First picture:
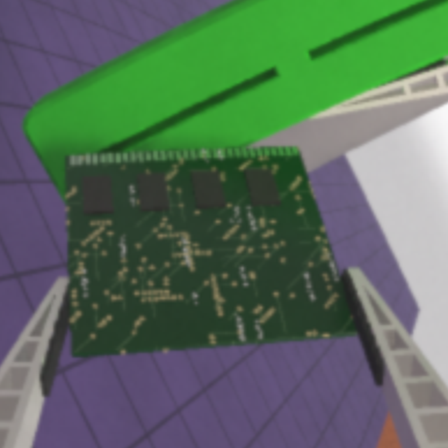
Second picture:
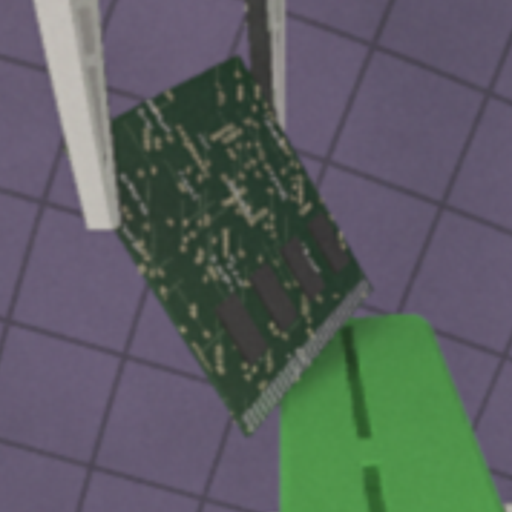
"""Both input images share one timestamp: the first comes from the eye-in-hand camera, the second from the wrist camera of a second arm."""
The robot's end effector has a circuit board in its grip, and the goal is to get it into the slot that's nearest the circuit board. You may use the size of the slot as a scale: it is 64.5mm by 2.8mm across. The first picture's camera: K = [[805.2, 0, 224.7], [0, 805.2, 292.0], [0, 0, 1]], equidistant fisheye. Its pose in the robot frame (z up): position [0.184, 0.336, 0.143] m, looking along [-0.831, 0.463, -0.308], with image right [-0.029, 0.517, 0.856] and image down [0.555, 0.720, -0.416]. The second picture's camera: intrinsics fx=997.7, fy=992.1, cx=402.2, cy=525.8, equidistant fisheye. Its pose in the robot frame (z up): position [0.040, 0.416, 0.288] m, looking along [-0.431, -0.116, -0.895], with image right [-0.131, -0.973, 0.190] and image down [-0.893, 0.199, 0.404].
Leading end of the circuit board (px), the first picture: [183, 151]
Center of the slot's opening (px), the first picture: [168, 123]
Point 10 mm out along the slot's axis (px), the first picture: [166, 132]
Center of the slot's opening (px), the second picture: [354, 372]
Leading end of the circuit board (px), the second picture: [316, 355]
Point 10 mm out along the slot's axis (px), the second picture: [352, 328]
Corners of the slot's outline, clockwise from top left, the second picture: [339, 323], [351, 322], [373, 437], [358, 438]
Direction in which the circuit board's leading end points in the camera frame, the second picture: [0.46, 0.77, 0.44]
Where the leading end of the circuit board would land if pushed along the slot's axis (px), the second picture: [318, 376]
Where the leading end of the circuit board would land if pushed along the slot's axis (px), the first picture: [183, 146]
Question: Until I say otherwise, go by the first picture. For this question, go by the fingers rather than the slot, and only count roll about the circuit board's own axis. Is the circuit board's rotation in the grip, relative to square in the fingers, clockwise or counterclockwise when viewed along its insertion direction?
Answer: Clockwise
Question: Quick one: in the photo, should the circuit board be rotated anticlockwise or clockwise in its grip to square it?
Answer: It should be rotated anticlockwise in its grip.
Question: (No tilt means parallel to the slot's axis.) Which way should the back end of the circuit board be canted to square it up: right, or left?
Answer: It should be canted left.
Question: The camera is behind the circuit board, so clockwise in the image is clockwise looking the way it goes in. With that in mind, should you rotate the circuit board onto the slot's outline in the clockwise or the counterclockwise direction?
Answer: Rotate it in the counterclockwise direction.
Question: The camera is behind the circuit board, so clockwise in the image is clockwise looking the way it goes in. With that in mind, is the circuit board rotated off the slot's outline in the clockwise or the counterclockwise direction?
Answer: It's rotated off in the clockwise direction.
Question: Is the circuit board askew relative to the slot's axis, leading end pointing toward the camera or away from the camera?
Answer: Toward
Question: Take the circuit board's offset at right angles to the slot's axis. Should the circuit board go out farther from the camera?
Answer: No
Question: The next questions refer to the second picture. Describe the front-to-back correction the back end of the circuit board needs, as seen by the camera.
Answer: Leaning toward the camera
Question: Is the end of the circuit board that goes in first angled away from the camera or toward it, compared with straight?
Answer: toward
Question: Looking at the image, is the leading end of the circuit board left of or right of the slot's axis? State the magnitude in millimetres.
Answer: 7.8 mm left
